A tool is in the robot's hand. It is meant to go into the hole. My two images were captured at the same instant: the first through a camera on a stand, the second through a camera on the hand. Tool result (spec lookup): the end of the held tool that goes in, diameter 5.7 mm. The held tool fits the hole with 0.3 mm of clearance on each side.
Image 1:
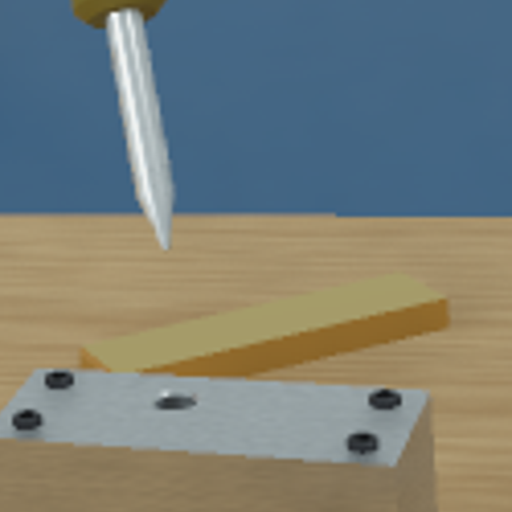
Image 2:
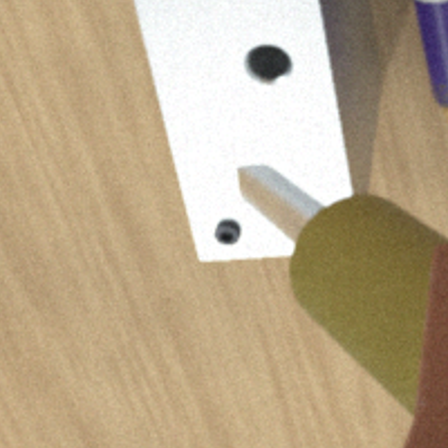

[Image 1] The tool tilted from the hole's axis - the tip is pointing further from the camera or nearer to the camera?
Nearer
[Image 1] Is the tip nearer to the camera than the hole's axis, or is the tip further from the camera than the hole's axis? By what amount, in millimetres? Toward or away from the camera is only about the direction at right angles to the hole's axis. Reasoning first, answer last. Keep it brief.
Image 1: tip at [166, 250], hole at [174, 400]
Image 2: tip at [238, 167], hole at [268, 64]
Let g be the gap along the axis, d the offset away from image 1's camera, and s the offset to the right in image 1
s ≈ 0.7 mm
In image 1 it looks 21.8 mm out along the axis: 0.92 g + 0.4 d = 21.8
In image 2 it looks 14.1 mm out along the axis: 0.55 g - 0.54 d + 0.64 s = 14.1
Solving: g = 24.0 mm, d = -0.8 mm
Final answer: Nearer, 0.8 mm
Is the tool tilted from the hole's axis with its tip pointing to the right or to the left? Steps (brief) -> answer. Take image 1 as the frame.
Tip at [166, 250]
30 mm back along its center line: [131, 60]
If it were straight, that would be at [149, 55]
The difference has a component of 19.1 px to the left
At about 6.86 px/mm, that's 19.1 / 6.86 = 2.8 mm
Its back end leans asin(2.8 / 30) = 5° that way, so its tip points to the right
Final answer: Right
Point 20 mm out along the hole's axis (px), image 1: [163, 275]
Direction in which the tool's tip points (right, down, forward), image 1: [0.12, 0.94, -0.33]
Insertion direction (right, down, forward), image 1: [0.13, 0.96, 0.27]
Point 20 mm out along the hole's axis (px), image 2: [246, 143]
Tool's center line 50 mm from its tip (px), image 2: [398, 295]
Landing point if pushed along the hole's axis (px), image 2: [266, 70]
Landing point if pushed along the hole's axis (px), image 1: [179, 401]
